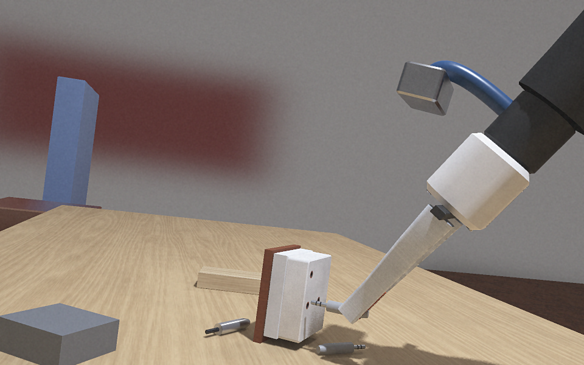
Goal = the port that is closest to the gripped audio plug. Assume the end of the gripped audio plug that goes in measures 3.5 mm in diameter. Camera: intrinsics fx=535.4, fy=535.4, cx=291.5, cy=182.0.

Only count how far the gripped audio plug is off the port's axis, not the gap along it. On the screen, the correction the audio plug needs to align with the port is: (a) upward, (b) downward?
(b) downward
